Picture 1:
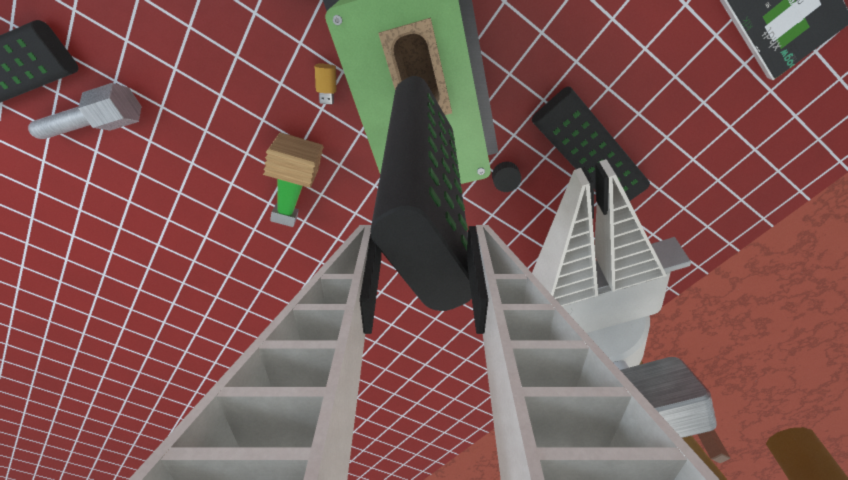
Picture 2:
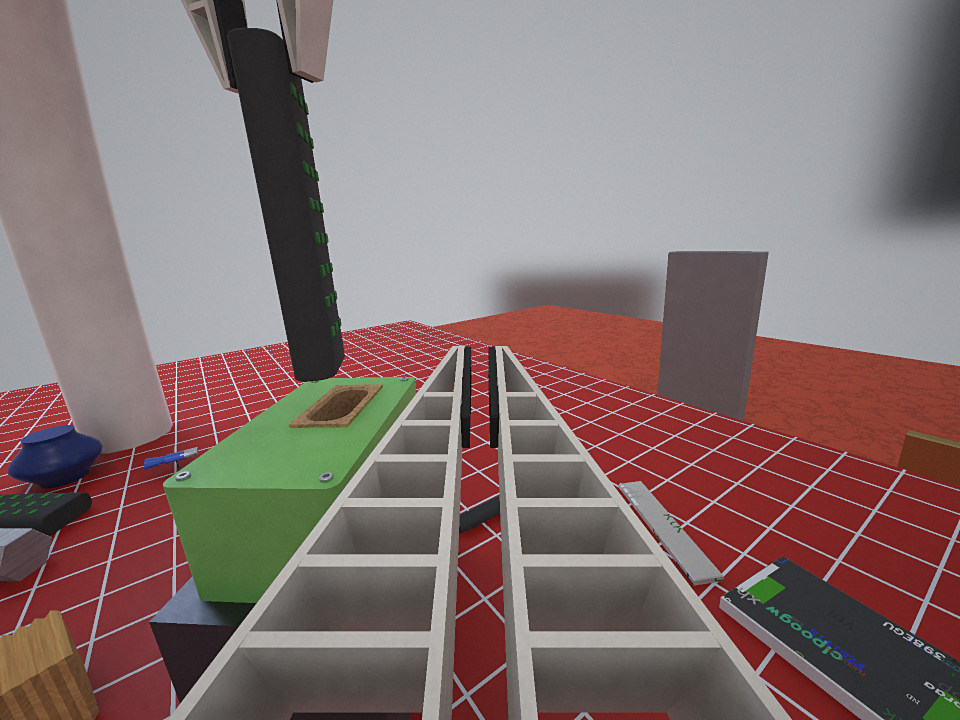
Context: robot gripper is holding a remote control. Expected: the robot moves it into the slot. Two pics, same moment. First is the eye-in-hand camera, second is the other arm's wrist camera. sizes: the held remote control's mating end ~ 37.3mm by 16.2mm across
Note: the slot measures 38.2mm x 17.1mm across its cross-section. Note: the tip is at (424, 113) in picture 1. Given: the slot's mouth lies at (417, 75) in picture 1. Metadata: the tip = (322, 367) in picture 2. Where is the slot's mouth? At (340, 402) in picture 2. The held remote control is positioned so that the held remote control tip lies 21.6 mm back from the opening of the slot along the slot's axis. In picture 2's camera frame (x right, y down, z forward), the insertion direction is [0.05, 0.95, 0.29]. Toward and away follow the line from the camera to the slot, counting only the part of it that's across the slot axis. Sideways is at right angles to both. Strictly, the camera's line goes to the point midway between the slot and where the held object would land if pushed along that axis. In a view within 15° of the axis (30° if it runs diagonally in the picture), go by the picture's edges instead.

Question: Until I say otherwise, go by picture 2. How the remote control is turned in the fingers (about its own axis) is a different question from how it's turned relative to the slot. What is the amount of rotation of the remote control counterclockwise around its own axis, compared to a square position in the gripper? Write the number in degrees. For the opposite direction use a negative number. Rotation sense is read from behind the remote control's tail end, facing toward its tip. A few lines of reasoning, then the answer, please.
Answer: Across its tip, its midline runs from (304, 369) to (340, 365)
Square in the fingers, that would run from (308, 366) to (336, 368)
So it's rolled about 30° counterclockwise
Answer: 30
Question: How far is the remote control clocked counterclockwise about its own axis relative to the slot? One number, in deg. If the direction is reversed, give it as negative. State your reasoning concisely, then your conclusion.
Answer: Across its tip, its midline runs from (304, 369) to (340, 365)
Matched to the slot, that would run from (305, 367) to (338, 367)
So it's rolled about 16° counterclockwise
Answer: 16
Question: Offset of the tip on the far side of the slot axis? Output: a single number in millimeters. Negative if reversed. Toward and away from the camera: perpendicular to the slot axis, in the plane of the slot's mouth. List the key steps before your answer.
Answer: Picture 2: tip at (322, 367), slot at (340, 402)
Picture 1: tip at (424, 113), slot at (417, 75)
Let g be the gap along the axis, d the offset away from picture 2's camera, and s the offset to the right in picture 2
s ≈ -5.3 mm
In picture 2 it looks 16.2 mm out along the axis: 0.94 g + 0.35 d = 16.2
In picture 1 it looks 17.1 mm out along the axis: 0.26 g - 0.68 d - 0.69 s = 17.1
Solving: g = 21.5 mm, d = -11.5 mm
Answer: -11.5
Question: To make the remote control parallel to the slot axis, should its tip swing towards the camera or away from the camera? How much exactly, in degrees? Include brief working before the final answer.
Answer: If it were straight, the remote control would be seen about 74° from end-on
It's seen about 74° from end-on
Its tail end leans 74 - 74 = 0°
Answer: 0°
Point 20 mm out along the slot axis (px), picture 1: (416, 87)
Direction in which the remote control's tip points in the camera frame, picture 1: [0.00, -0.58, 0.81]
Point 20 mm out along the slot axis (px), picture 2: (334, 362)
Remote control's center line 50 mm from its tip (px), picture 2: (301, 247)
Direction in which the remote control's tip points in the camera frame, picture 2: [0.05, 0.95, 0.29]
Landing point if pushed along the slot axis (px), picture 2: (330, 413)
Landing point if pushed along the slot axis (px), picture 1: (424, 99)
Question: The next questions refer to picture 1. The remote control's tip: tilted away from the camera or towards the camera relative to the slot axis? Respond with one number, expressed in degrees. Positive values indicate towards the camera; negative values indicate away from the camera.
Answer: 0
